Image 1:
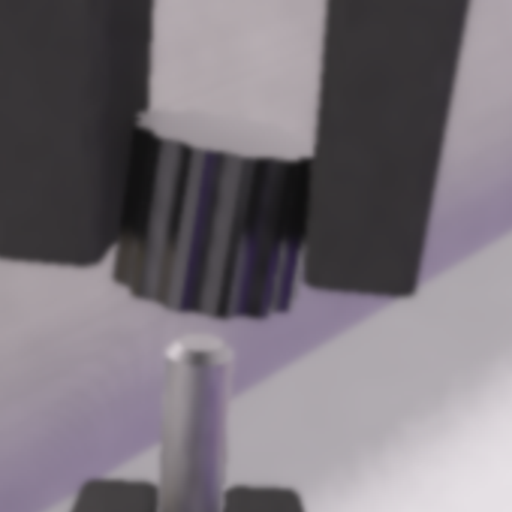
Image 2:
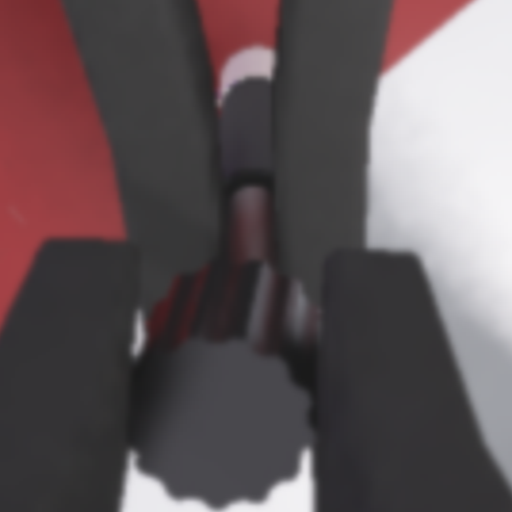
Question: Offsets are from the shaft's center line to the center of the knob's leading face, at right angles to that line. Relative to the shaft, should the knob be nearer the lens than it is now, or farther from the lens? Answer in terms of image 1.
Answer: Farther

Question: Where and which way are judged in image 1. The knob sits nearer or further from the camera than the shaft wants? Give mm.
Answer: Nearer, 10.9 mm.

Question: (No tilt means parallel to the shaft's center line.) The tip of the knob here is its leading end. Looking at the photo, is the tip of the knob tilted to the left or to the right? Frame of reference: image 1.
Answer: To the left.
